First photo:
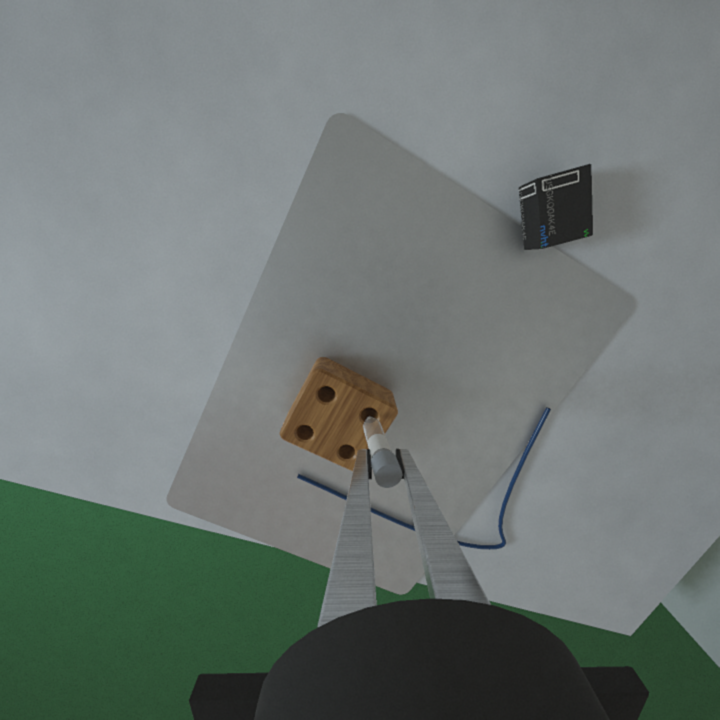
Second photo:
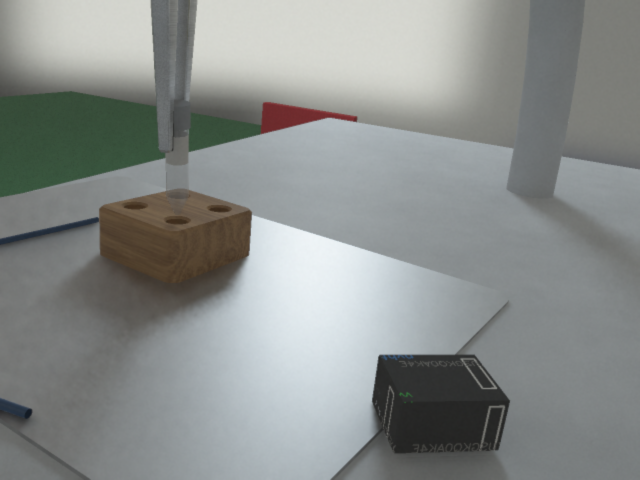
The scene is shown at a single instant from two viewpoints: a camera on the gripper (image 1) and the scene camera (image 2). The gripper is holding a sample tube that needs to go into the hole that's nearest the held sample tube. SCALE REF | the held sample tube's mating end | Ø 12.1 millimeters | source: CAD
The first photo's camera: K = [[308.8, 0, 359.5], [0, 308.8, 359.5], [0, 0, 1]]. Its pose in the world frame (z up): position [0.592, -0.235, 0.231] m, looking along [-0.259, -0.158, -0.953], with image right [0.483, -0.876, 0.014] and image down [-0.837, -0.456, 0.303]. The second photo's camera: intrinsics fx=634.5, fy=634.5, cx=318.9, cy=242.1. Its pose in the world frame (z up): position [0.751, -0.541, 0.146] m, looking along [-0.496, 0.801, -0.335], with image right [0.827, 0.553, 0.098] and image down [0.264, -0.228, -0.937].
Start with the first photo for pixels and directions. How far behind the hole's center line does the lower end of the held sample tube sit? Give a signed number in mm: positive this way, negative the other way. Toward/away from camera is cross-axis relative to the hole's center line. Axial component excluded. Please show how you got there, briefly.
The first photo: tip at (369, 418), hole at (369, 416)
The second photo: tip at (177, 214), hole at (177, 220)
Let g be the gap along the axis, d the offset away from the first photo's camera, and s the offset to the right in the first photo
s ≈ -0.2 mm
In the first photo it looks 1.6 mm out along the axis: 0.47 g + 0.88 d = 1.6
In the second photo it looks 3.4 mm out along the axis: 0.95 g + 0.06 d - 0.31 s = 3.4
Solving: g = 3.5 mm, d = -0.1 mm
Answer: -0.1
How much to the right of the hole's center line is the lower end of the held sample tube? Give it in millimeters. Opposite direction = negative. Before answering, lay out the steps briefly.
Tip at (369, 418), hole at (369, 416)
Gap along the axis ≈ 3.5 mm
Pushed straight in, it lands at (369, 416)
Its miss has a component of 0.3 px to the left
Scale that way ≈ 1.37 px/mm
Offset = 0.3 / 1.37 = 0.2 mm
Answer: -0.2
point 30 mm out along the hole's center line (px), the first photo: (371, 438)
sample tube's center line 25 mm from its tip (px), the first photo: (375, 437)
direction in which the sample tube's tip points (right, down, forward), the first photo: [-0.13, -0.30, 0.95]
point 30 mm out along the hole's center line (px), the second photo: (178, 168)
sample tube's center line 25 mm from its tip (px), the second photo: (177, 172)
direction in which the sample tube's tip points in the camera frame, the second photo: [-0.09, 0.89, 0.44]
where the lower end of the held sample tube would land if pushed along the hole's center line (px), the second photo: (177, 219)
